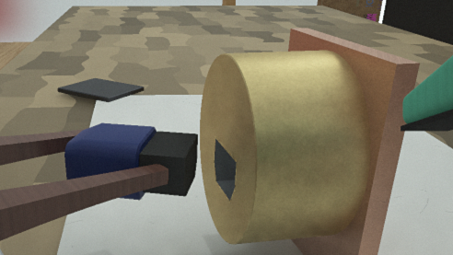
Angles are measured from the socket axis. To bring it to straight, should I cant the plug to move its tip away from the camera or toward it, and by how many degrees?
Tip away from the camera, 23°

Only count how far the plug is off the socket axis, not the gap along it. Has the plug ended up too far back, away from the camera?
No

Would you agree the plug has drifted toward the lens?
Yes

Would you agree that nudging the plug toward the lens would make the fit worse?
Yes

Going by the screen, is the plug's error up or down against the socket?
The error is up on the screen.

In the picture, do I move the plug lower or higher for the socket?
Move it lower in the picture.

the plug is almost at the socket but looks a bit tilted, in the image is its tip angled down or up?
its tip is angled down.
